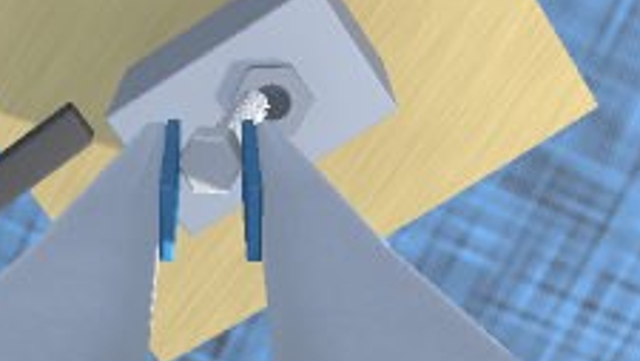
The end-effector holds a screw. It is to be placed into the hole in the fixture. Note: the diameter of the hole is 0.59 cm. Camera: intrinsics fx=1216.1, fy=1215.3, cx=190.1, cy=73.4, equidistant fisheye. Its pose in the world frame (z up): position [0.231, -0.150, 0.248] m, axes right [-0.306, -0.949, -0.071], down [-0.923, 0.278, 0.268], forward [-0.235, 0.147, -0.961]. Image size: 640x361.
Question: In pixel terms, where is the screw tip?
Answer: [252, 105]
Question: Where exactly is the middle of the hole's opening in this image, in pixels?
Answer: [272, 102]
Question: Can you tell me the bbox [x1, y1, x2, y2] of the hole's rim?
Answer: [252, 84, 291, 120]
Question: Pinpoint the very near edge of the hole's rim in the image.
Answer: [272, 84]
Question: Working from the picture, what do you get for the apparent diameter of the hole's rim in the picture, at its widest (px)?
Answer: 38 px
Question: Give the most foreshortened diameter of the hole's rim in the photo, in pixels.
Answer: 36 px
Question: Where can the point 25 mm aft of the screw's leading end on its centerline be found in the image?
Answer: [207, 166]
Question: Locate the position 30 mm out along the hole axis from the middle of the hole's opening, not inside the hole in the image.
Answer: [270, 169]
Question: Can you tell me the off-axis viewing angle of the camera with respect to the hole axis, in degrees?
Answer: 17°
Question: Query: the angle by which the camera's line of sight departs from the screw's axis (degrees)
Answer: 23°
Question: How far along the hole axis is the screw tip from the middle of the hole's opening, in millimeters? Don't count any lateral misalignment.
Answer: 8.4 mm
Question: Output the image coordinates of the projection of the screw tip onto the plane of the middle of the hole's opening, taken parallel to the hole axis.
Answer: [253, 89]
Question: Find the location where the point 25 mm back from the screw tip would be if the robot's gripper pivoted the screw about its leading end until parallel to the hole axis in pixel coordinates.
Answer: [248, 162]
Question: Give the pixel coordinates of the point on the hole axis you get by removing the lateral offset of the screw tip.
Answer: [271, 119]
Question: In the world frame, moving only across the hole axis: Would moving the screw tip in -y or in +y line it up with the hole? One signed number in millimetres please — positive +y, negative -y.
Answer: -2.1
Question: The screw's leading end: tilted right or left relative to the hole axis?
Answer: right
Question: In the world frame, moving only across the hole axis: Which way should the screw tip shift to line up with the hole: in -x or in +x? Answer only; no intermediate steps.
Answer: -x
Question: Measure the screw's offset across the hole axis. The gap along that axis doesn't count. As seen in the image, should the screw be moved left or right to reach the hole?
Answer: Right
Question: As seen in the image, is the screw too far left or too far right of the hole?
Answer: Too far left
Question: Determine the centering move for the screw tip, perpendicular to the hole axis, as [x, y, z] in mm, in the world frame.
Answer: [-2.9, -2.1, 0.0]
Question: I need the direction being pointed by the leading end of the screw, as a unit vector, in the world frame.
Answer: [-0.03, -0.21, -0.98]
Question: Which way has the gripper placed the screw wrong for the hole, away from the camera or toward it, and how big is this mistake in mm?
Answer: Toward the camera, 2.0 mm.
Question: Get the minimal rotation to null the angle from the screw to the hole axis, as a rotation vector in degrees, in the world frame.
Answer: [12, -2, 0]
